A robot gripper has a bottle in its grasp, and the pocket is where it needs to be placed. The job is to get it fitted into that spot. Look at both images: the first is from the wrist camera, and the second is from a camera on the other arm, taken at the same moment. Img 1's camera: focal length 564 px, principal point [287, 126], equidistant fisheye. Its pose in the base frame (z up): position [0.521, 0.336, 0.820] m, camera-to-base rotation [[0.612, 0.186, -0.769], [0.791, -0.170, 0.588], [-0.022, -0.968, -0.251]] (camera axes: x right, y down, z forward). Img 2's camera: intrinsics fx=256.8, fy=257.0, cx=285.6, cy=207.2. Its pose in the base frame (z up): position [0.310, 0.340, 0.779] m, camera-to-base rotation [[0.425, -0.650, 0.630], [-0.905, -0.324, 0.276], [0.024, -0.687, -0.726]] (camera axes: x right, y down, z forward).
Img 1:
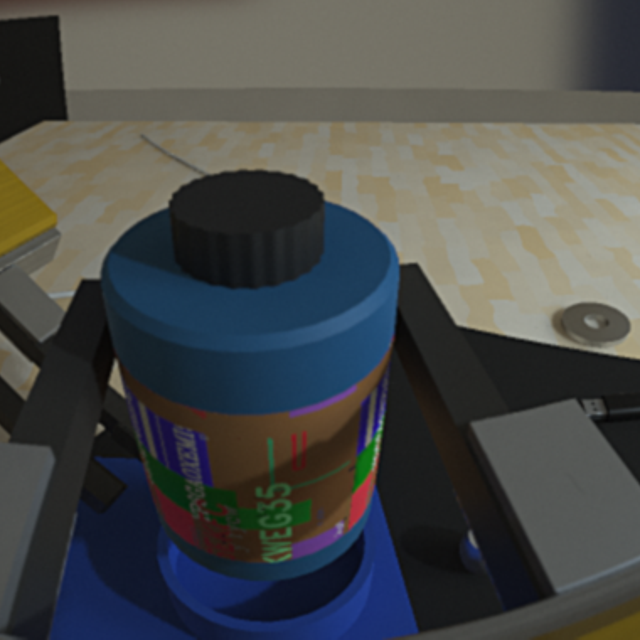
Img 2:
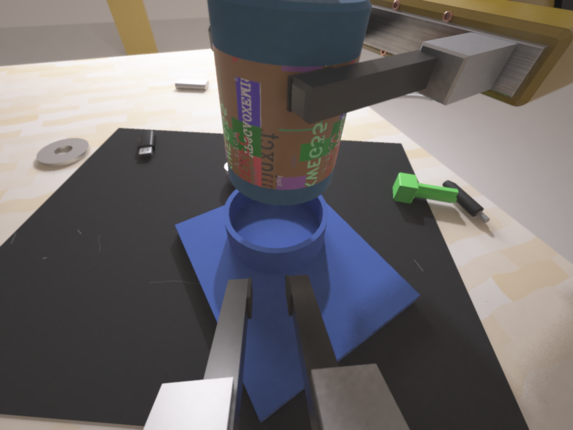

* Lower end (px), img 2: [280, 172]
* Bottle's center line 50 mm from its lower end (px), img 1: [256, 380]
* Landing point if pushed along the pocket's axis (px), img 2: [280, 206]
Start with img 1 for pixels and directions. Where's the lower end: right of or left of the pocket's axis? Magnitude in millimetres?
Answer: Right, 1 mm
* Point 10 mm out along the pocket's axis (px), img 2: [276, 199]
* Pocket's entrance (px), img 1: [265, 540]
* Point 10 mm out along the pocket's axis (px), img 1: [264, 524]
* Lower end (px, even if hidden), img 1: [263, 494]
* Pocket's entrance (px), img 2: [276, 209]
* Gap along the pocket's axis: 32 mm
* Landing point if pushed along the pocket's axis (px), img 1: [268, 547]
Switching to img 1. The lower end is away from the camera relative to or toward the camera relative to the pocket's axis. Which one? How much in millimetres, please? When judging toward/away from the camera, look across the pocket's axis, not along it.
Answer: Toward, 4 mm
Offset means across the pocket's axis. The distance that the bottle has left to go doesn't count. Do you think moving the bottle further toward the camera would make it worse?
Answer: Yes
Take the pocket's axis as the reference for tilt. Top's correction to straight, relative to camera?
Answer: 2.6° away from the camera.
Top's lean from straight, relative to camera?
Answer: 2.6° toward the camera.
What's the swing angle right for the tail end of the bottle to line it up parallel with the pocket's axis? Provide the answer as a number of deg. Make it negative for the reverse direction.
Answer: -0.2
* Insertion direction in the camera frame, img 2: [-0.02, 0.69, 0.73]
